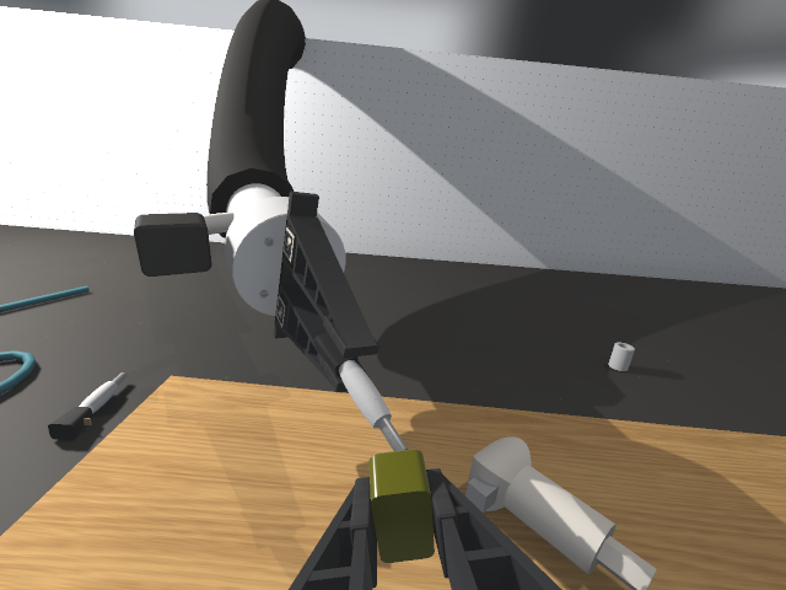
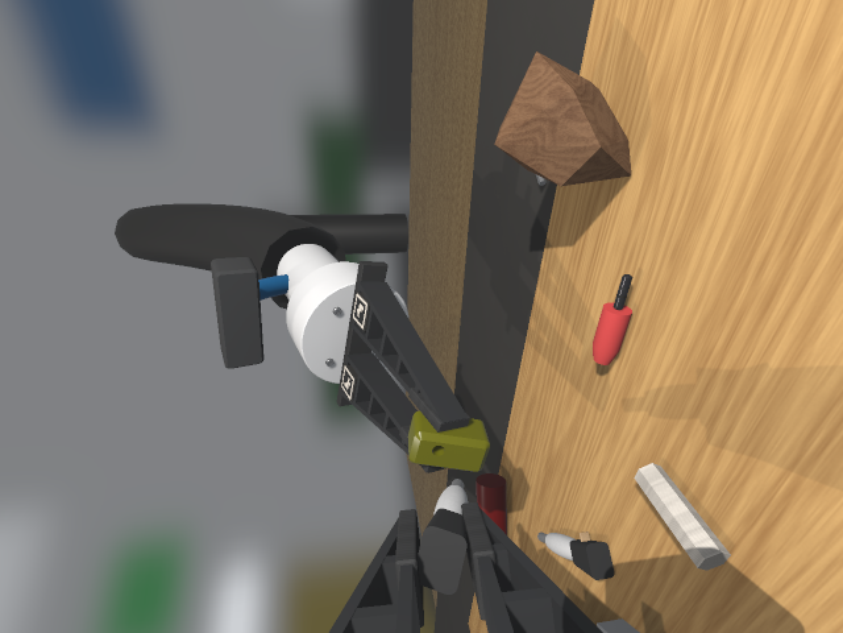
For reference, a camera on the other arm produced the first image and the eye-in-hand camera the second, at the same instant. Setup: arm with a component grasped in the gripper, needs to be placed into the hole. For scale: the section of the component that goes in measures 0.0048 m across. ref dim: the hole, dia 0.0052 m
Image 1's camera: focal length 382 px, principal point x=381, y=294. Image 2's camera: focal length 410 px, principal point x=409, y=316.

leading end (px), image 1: x=403, y=453
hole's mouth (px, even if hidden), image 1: x=391, y=470
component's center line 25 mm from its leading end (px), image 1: x=368, y=399
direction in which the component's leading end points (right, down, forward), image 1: [0.52, 0.60, -0.61]
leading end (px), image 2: x=457, y=485
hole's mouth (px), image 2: x=438, y=450
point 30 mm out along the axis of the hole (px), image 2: x=447, y=512
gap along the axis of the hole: 12 mm
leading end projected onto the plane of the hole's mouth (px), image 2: x=453, y=461
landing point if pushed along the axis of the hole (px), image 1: x=407, y=483
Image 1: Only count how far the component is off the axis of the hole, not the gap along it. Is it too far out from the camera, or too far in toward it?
Too far out from the camera, 7 mm.
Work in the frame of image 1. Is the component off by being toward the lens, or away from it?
Away from the lens, 7 mm.
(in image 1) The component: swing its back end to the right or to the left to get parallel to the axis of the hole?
right
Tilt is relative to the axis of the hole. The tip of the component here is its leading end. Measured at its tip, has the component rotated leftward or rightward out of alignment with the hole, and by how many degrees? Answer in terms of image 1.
Rightward, 26°
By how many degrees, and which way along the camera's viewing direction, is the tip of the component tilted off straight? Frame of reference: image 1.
20° away from the camera
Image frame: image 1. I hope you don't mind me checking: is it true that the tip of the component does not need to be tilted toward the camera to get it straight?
No
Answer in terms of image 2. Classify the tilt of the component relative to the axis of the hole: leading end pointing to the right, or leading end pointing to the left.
right
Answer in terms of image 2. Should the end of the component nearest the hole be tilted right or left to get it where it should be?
left
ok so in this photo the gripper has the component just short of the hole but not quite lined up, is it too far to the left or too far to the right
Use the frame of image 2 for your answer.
too far to the right
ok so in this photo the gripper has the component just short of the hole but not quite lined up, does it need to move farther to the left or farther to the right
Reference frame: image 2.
farther to the left
